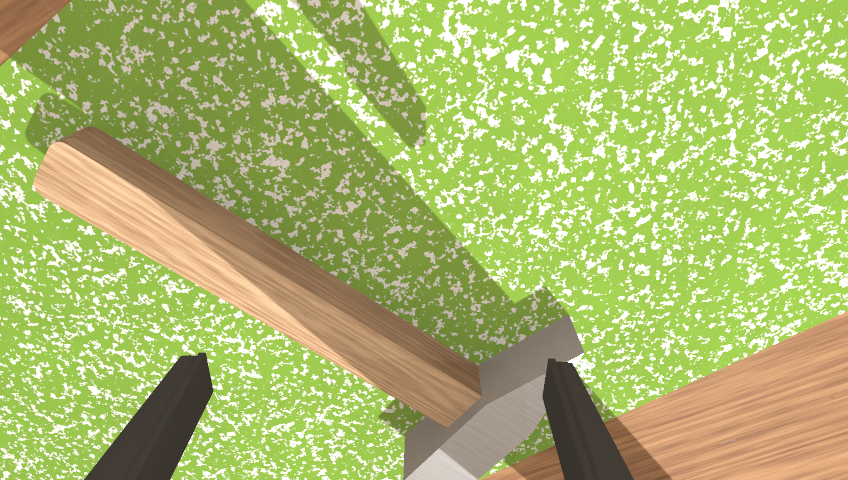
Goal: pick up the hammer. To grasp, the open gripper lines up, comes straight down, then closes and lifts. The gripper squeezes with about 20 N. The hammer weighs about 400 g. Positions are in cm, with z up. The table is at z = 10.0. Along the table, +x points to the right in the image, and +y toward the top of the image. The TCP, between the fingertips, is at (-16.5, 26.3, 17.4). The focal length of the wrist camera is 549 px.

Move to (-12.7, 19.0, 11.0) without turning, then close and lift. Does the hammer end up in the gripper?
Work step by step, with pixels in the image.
Open fingertips: (384, 406) and (588, 409)
Their height above the table: 1.0 cm
Way in: clear.
The fingers overlap it by 1.4 cm from their tips.
Width at the pads: 4.5 cm
Once gripped, the pads press on it about 30° from head-on.
Weight: about 400 g
Center of mass: (461, 406), 0.5 cm horizontally from the middle of where it's gripped
The pads can hold that.
Answer: Yes.

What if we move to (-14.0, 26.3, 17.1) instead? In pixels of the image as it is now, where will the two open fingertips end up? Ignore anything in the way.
(309, 361) and (635, 367)

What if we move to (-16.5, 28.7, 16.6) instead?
(205, 274) and (547, 280)

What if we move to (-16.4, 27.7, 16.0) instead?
(225, 297) and (544, 303)

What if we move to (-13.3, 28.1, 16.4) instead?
(336, 290) and (668, 297)

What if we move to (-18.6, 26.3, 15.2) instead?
(167, 321) and (461, 326)

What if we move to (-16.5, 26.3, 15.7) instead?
(231, 331) and (533, 336)

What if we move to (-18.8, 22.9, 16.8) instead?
(163, 446) and (454, 451)

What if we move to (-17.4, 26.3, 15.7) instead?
(199, 331) and (501, 336)
